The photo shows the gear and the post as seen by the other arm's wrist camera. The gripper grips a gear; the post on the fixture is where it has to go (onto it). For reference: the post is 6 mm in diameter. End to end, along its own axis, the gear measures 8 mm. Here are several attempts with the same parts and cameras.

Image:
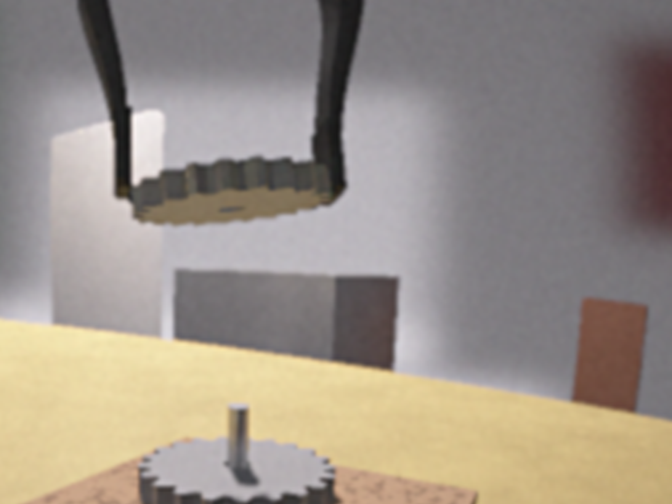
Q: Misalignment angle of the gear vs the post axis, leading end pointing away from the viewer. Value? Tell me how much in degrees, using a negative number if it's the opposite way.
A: -5

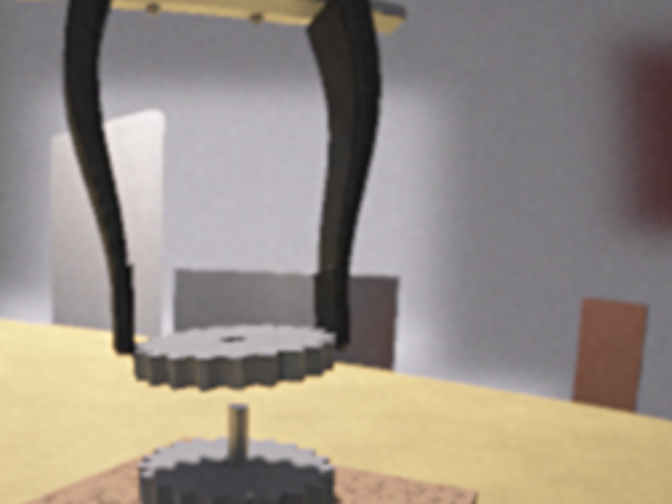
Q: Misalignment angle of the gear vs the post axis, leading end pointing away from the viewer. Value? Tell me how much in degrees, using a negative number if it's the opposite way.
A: 1

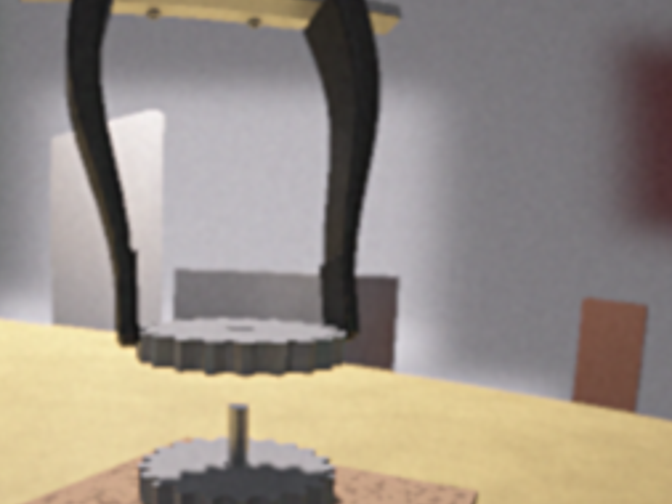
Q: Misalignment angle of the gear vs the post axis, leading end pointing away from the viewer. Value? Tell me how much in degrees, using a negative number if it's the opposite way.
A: 0
